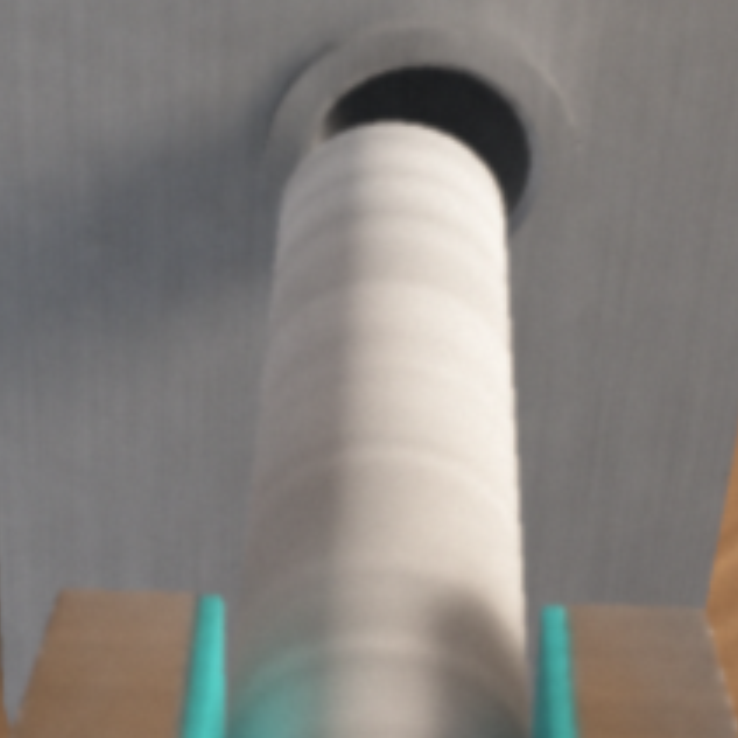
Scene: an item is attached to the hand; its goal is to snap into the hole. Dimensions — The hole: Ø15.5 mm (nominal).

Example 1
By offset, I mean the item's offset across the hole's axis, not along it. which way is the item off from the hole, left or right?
left

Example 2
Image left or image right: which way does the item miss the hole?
Image left

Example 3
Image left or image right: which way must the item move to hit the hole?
Image right
